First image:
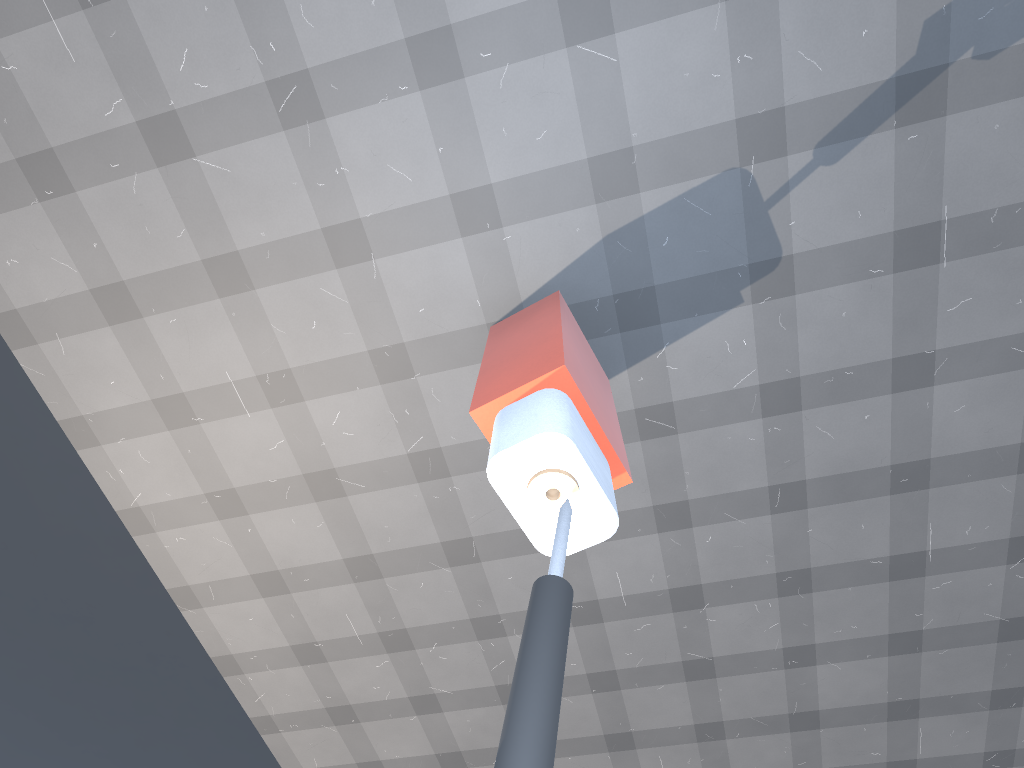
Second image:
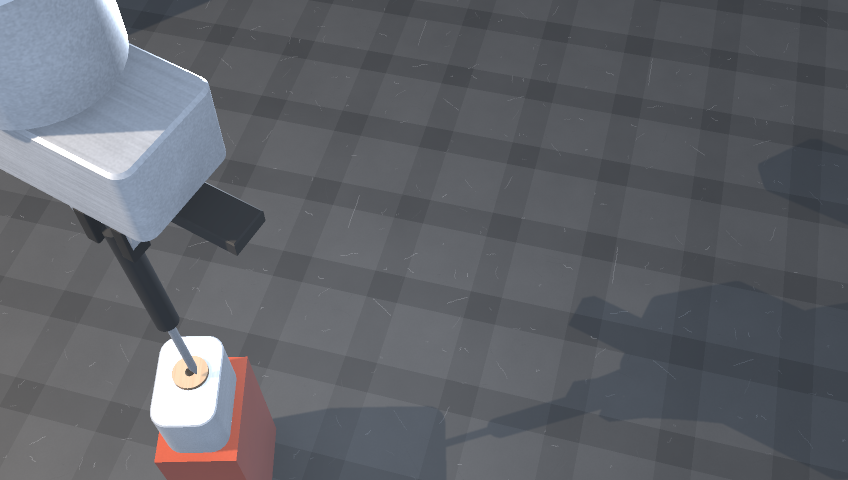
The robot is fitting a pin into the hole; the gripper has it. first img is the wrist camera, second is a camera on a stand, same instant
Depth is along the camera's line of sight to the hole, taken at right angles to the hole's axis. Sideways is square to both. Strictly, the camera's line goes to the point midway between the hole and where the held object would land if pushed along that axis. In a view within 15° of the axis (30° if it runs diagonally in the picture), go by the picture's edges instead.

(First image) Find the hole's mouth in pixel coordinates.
(553, 494)
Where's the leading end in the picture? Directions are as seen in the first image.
(567, 499)
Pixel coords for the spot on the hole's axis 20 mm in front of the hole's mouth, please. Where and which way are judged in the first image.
(554, 539)
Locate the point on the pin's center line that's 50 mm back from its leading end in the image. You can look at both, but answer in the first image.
(546, 629)
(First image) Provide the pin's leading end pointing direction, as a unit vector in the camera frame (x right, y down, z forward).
[0.18, -0.37, 0.91]
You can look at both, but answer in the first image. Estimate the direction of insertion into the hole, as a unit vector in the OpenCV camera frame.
[0.05, -0.42, 0.90]
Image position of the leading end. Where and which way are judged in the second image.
(196, 373)
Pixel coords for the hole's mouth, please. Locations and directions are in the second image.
(189, 371)
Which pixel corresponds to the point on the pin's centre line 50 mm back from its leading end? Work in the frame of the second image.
(158, 304)
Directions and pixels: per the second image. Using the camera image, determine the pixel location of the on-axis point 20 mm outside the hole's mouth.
(178, 350)
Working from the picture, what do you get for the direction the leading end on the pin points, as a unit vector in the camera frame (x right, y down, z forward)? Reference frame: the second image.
[0.11, 0.64, 0.76]
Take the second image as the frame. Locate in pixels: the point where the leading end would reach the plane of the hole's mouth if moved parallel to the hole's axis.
(197, 376)
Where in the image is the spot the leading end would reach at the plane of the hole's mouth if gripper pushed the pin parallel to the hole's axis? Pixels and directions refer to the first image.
(567, 495)
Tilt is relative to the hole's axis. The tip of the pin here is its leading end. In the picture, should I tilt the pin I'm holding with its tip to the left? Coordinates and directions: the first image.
Yes
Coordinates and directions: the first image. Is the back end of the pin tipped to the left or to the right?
left
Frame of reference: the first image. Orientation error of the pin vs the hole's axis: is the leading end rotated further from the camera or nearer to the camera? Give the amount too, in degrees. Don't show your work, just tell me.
further, 3°
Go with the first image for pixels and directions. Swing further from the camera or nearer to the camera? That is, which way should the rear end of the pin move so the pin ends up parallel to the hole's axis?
further
